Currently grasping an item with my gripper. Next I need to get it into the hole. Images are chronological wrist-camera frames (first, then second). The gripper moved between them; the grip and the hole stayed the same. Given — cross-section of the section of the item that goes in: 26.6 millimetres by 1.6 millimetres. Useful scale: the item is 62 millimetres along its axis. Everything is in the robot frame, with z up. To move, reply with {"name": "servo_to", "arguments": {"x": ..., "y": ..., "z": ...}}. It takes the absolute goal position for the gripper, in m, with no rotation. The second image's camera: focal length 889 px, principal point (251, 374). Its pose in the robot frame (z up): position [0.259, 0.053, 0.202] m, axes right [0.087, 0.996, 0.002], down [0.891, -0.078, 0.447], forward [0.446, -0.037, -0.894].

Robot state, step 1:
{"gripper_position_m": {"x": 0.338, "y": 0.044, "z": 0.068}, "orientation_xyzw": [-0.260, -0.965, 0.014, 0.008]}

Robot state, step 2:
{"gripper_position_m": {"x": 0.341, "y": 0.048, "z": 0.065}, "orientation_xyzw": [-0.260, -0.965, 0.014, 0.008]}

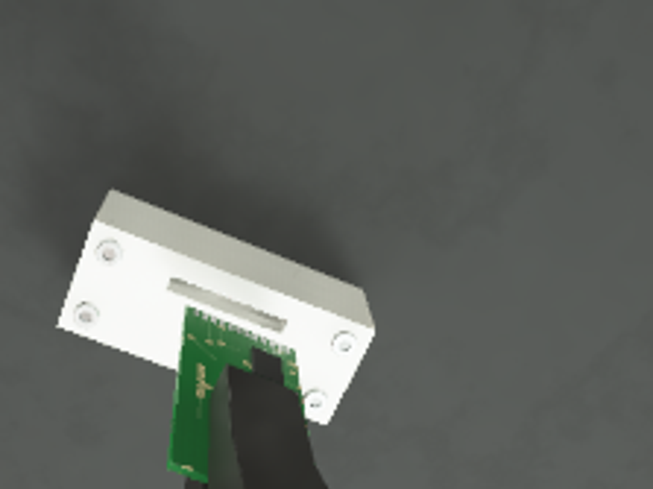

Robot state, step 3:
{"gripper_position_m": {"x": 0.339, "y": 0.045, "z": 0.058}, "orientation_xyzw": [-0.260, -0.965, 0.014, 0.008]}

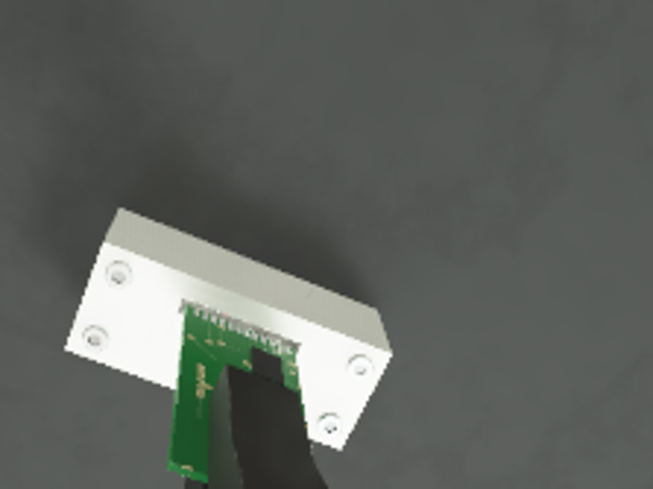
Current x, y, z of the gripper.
{"x": 0.339, "y": 0.045, "z": 0.058}

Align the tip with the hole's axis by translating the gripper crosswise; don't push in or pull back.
{"name": "servo_to", "arguments": {"x": 0.339, "y": 0.045, "z": 0.058}}

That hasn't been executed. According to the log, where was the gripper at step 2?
{"x": 0.341, "y": 0.048, "z": 0.065}

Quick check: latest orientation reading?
[-0.260, -0.965, 0.014, 0.008]
